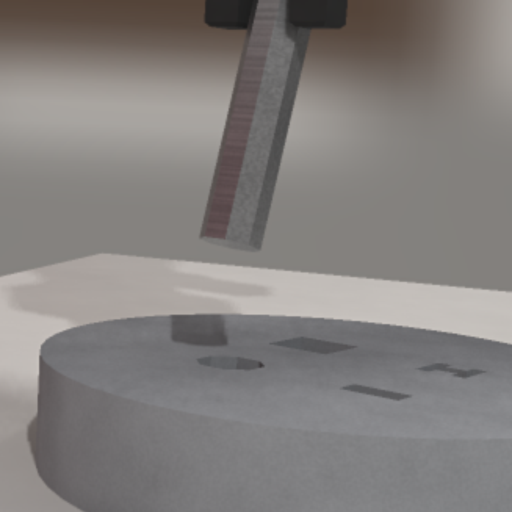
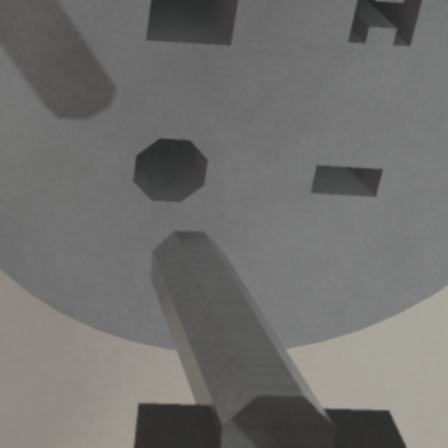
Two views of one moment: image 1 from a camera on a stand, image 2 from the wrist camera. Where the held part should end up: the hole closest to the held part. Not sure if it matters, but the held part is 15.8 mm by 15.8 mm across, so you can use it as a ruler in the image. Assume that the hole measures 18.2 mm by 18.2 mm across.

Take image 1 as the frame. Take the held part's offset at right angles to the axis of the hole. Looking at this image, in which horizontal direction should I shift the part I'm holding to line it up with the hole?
To the right.
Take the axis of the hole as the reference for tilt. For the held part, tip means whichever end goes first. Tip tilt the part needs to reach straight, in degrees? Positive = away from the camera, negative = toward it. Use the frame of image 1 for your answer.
+13°
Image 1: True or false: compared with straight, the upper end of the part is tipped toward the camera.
False
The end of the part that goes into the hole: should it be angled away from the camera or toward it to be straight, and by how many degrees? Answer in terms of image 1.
Away from the camera, 13°
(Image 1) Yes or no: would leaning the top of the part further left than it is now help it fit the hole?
yes
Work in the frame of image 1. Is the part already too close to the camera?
Yes
